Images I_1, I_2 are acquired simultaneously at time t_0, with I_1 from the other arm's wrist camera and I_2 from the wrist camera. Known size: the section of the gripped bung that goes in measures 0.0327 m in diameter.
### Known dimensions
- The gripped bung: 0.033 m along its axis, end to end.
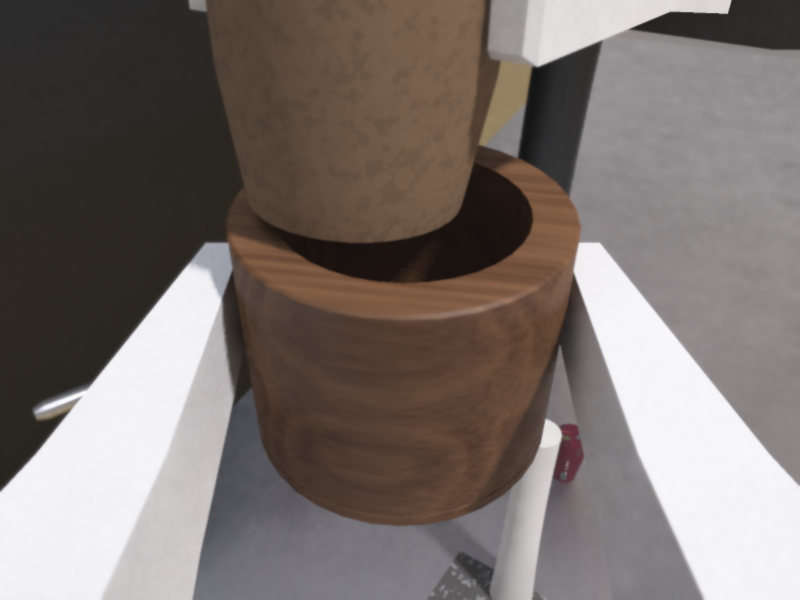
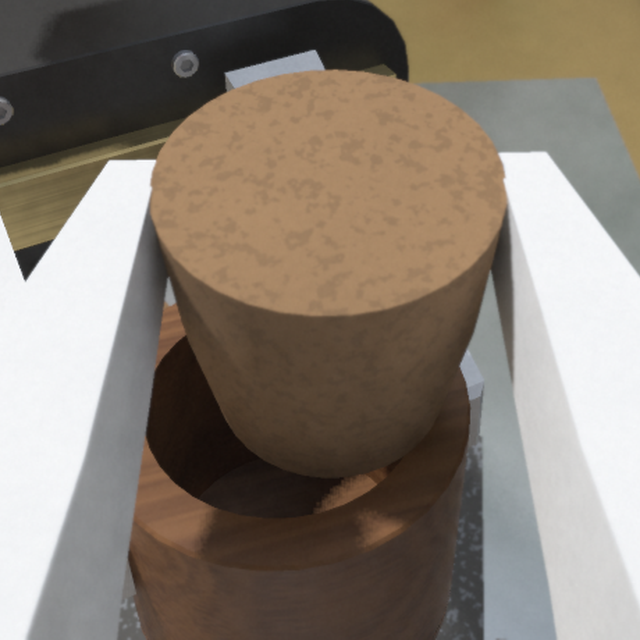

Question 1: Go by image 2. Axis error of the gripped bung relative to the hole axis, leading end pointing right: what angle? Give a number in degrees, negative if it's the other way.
0

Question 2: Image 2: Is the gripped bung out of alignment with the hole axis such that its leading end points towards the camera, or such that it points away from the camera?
away

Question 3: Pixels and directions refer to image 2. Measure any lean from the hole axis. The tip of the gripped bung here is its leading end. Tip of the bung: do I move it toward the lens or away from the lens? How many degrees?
Toward the lens, 6°

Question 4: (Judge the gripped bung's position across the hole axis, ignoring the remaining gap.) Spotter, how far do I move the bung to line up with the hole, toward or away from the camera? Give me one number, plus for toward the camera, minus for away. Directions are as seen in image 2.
+1.7 mm

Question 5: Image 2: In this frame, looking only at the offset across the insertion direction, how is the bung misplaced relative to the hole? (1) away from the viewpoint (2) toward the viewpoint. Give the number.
1

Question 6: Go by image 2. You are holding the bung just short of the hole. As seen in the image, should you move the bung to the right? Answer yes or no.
No

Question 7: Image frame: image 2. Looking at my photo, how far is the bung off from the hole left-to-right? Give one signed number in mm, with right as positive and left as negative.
+6.0 mm
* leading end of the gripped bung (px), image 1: (355, 193)
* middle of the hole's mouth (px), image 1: (403, 207)
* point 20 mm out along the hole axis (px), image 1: (405, 52)
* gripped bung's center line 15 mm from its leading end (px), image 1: (357, 75)
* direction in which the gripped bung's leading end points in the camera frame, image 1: [-0.05, 0.85, 0.52]
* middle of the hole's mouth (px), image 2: (281, 397)
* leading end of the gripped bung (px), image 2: (330, 376)
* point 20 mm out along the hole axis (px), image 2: (273, 275)
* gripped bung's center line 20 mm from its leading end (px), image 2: (329, 265)
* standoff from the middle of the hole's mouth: 1.5 mm
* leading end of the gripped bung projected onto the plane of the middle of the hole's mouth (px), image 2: (331, 384)
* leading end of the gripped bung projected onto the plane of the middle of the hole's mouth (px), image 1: (356, 203)

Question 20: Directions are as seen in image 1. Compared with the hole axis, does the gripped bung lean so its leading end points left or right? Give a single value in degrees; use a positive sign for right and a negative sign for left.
-3

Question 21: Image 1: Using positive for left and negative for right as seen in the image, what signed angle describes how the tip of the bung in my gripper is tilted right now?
3°
